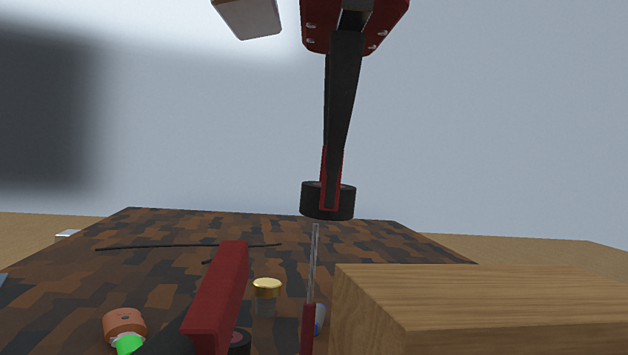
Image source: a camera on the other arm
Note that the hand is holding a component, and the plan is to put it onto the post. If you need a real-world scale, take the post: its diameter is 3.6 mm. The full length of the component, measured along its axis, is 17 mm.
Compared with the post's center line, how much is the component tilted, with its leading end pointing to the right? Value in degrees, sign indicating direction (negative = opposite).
-1
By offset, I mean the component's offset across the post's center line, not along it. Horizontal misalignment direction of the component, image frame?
right
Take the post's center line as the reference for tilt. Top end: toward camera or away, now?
toward
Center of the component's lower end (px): (326, 215)
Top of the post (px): (316, 223)
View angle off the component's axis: 79°
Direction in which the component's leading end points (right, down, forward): [-0.10, 0.99, 0.10]
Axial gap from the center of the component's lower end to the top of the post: 5.5 mm
